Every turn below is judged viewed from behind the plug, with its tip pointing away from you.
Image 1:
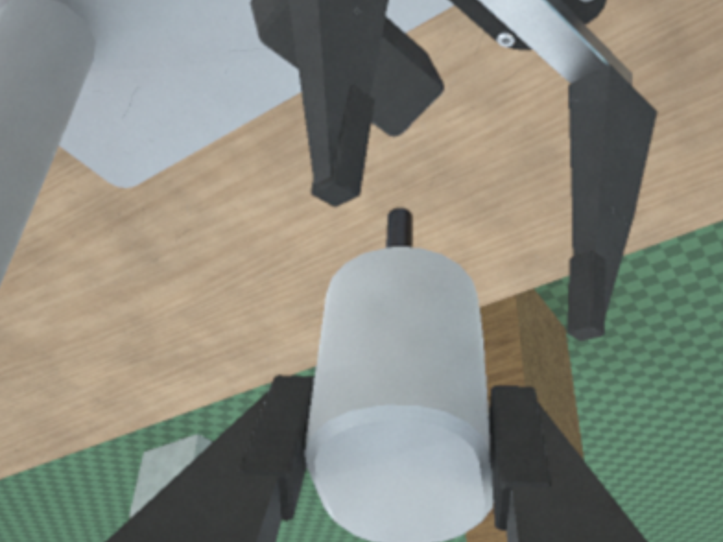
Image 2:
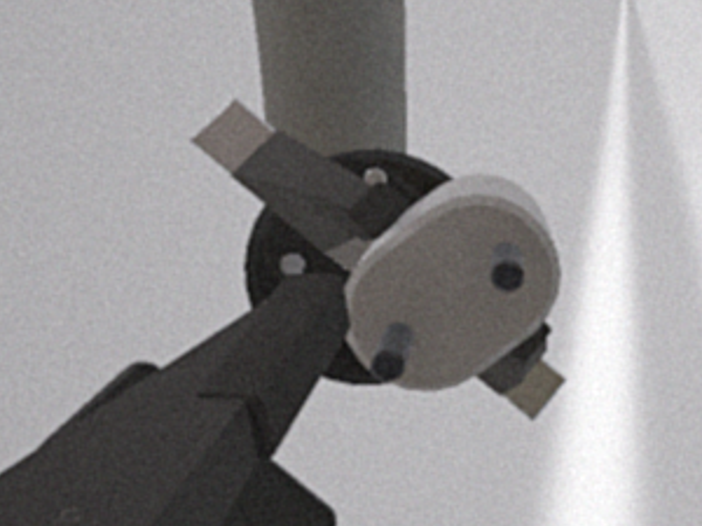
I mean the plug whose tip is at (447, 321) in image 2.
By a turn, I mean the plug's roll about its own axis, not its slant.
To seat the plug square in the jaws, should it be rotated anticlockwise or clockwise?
clockwise
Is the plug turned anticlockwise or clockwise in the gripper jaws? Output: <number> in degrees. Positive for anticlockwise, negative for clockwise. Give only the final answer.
9
